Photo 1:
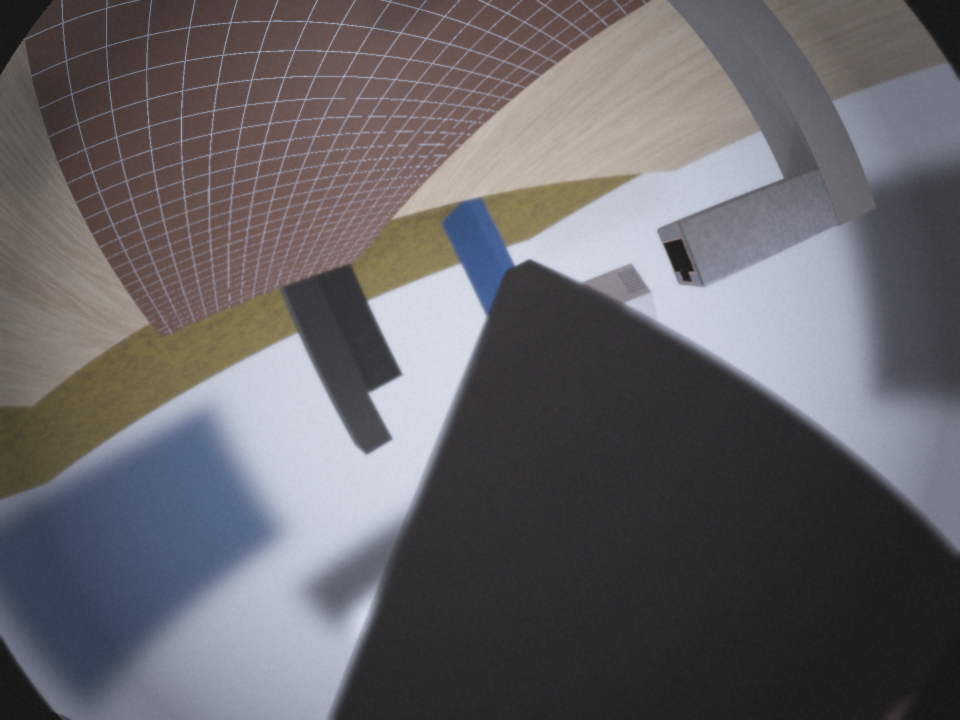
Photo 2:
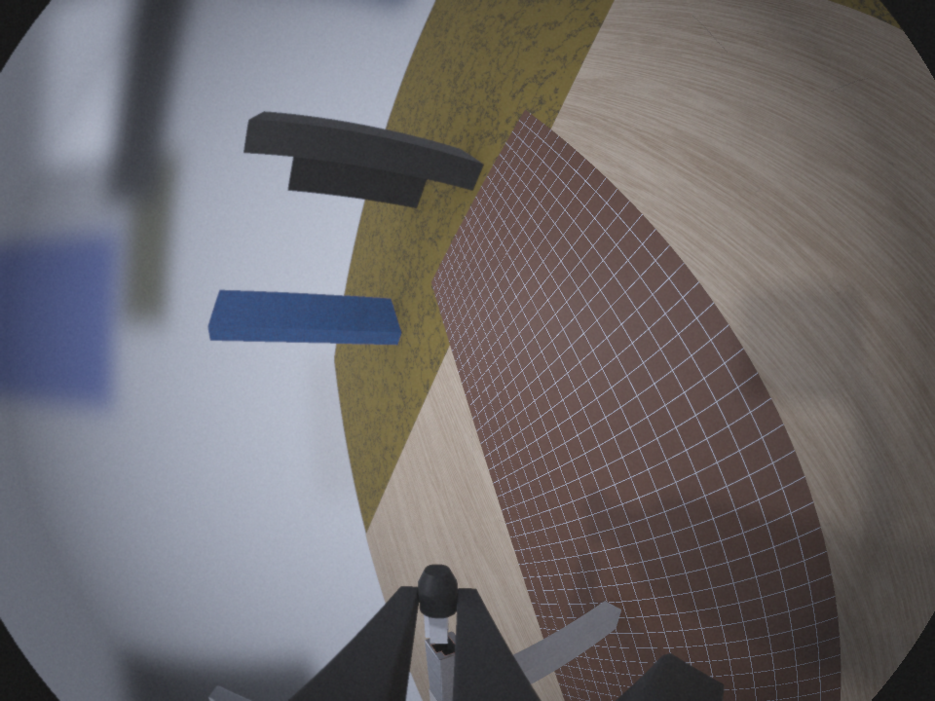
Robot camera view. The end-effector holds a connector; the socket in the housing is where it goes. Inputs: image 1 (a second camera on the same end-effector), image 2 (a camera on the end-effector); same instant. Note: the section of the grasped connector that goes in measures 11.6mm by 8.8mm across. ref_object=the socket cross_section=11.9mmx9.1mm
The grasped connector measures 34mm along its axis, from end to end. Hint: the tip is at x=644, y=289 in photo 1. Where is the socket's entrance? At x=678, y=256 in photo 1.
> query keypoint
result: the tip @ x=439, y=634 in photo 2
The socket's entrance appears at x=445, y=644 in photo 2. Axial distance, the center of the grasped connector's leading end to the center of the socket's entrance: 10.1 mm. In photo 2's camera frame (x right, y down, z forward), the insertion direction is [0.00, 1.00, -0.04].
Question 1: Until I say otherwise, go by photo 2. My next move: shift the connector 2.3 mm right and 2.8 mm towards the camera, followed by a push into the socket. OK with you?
No. That move goes the wrong way. Swing the connector's tail end 4 deg towards the camera, pivoting on its tip. Turn it 30 deg counterclockwise, as seen from its tail end. Move the connector 2.3 mm right and 2.8 mm away from the camera. Then slide it straight in.
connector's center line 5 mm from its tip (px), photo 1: x=622, y=298
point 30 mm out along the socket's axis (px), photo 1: x=549, y=312
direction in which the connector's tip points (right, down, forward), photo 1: [0.88, -0.34, -0.34]
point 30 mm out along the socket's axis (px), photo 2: x=443, y=597
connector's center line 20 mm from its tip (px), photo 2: x=438, y=599
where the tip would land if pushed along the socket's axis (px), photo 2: x=440, y=649
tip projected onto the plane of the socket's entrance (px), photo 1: x=686, y=271
